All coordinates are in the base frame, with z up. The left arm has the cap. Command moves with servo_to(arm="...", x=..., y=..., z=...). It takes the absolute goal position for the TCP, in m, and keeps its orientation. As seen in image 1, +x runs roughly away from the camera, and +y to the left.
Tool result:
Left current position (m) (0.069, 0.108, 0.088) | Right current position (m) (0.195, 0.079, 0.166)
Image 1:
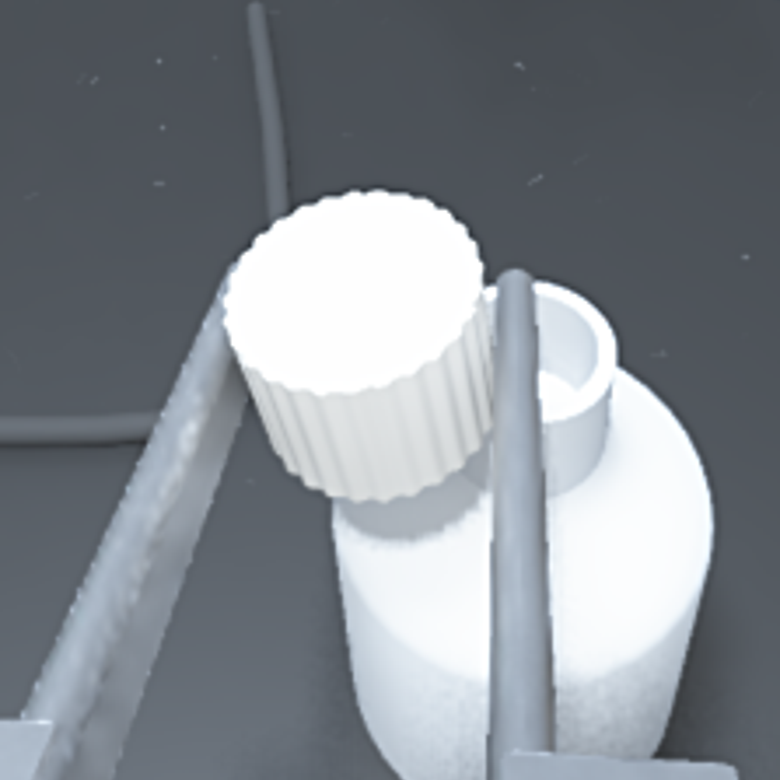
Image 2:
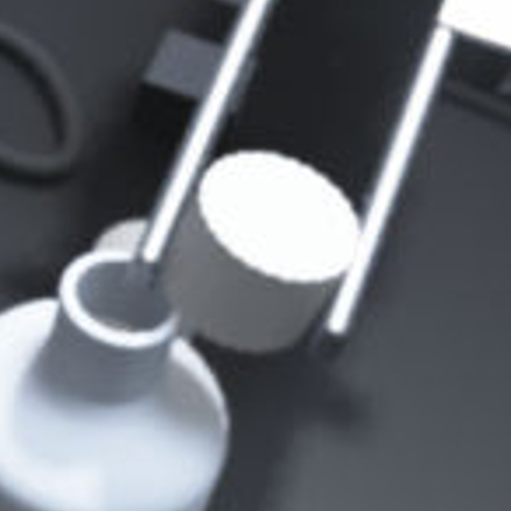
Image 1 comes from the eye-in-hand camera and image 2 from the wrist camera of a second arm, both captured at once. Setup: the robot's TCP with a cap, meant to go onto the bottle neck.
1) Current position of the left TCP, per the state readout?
(0.069, 0.108, 0.088)
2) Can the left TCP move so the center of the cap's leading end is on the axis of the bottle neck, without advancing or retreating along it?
servo_to(arm="left", x=0.077, y=0.090, z=0.088)
